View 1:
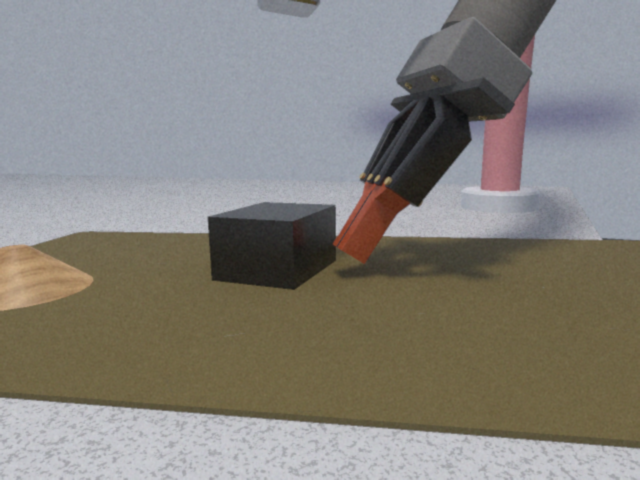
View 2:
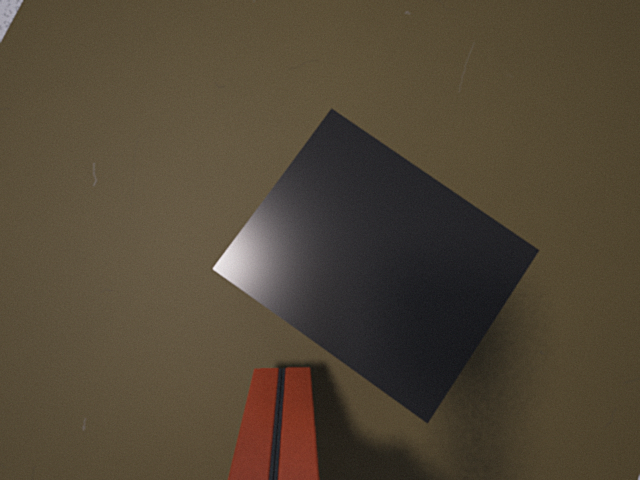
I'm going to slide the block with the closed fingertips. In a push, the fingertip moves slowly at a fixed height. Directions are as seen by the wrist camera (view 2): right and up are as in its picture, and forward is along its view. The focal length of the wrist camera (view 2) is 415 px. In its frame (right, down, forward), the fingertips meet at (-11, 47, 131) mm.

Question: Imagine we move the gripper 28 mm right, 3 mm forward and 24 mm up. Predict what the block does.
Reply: It slides, and turns counterclockwise by about 25° (seen from above).

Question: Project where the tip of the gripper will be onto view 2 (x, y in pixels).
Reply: (370, 311)

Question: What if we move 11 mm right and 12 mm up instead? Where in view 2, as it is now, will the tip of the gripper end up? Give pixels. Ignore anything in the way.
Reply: (318, 352)
